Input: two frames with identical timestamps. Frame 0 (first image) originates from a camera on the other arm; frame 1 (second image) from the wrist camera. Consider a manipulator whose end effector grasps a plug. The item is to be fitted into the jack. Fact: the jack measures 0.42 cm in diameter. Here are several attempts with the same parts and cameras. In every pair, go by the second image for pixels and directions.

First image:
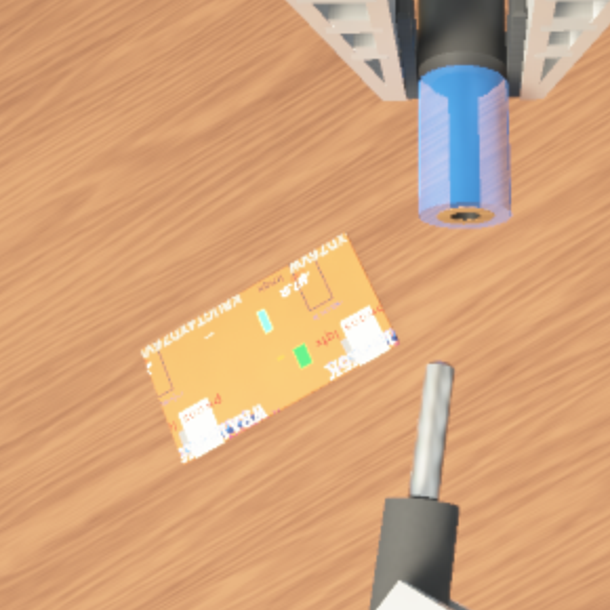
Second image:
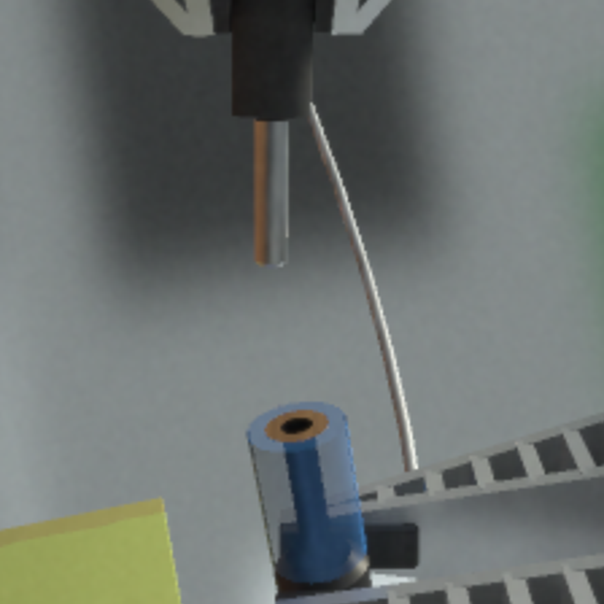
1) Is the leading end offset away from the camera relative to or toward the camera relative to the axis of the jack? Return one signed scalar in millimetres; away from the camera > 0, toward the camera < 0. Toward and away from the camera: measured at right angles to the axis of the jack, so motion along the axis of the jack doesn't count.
3.7

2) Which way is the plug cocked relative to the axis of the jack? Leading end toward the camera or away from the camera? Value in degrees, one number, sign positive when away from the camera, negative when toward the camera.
-7

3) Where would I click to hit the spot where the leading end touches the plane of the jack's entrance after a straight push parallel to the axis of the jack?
(296, 412)

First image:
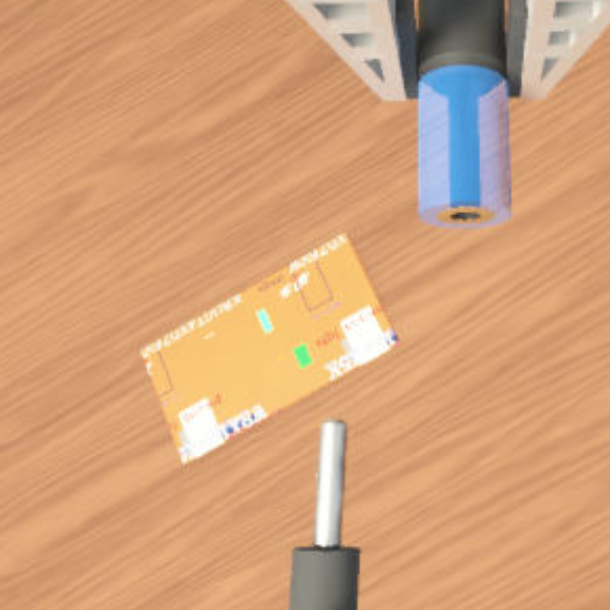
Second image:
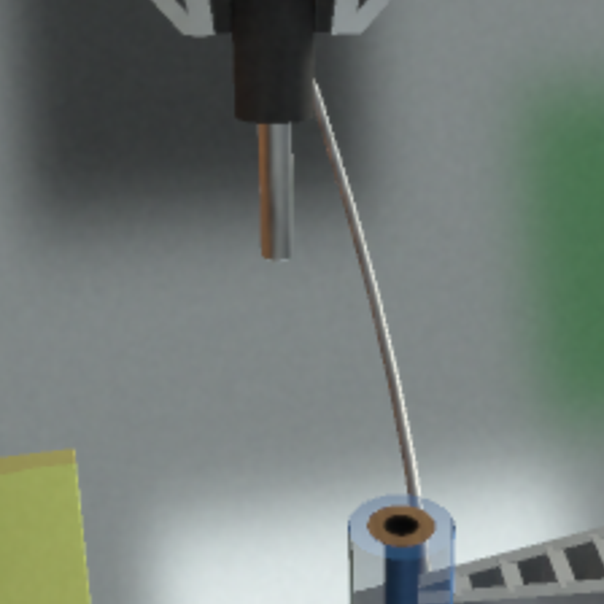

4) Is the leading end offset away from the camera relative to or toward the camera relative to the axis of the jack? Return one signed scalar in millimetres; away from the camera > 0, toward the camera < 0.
19.1

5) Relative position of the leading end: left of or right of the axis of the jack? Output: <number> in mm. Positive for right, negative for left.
-14.1

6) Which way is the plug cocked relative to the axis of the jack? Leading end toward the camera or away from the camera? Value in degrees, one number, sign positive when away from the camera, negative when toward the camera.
-3

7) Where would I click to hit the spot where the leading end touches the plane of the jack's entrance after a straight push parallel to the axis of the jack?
(286, 442)

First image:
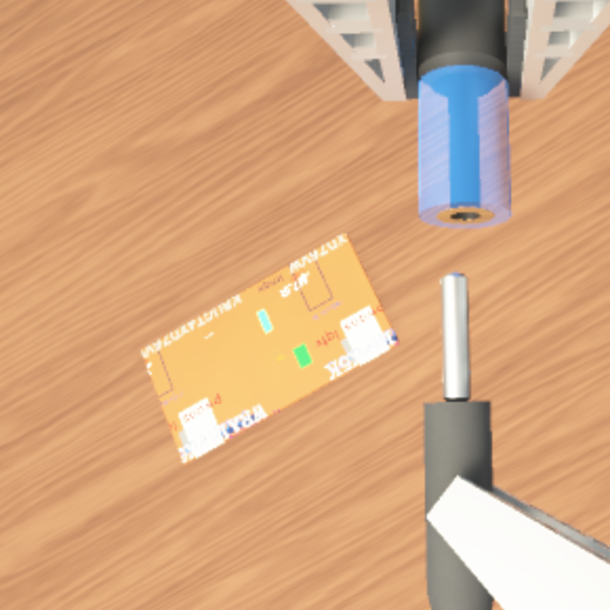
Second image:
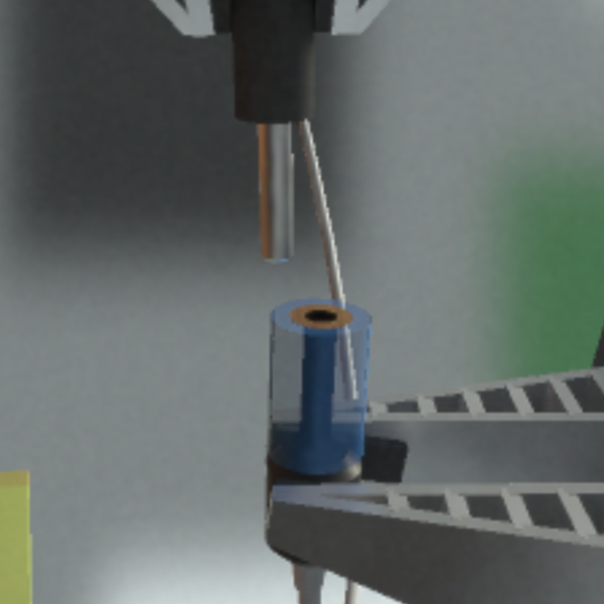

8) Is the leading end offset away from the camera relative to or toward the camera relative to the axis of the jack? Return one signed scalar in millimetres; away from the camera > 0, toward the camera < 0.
1.6

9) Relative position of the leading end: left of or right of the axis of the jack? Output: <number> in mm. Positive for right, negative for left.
-5.8

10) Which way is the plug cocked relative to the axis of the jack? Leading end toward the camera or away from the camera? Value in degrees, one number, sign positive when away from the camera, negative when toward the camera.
0

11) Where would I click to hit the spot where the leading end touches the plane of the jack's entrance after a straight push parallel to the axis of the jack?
(275, 310)

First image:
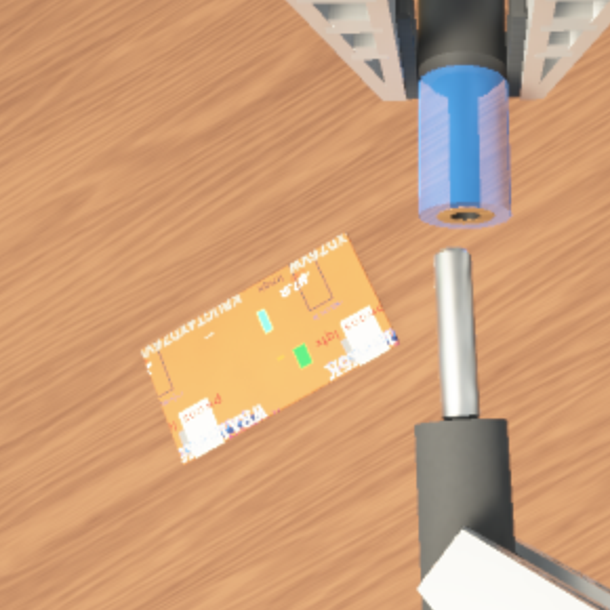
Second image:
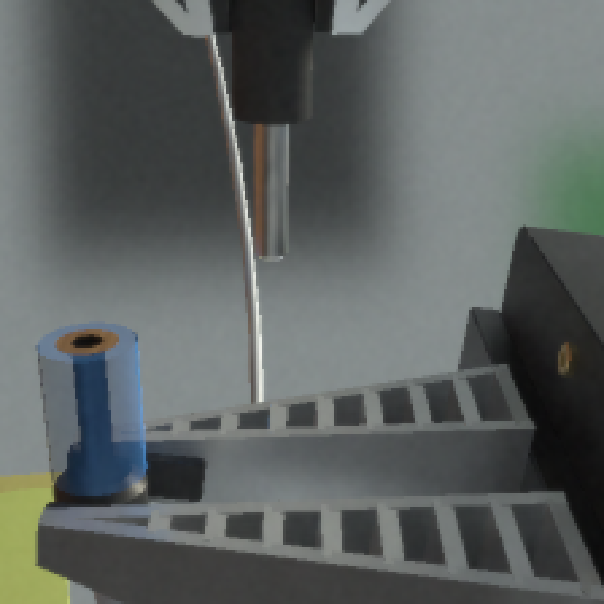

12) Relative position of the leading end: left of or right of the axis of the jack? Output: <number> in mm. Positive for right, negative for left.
23.7

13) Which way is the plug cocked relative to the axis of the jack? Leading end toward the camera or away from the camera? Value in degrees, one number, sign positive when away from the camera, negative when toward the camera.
2

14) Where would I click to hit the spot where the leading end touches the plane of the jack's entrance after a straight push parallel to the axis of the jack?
(272, 335)
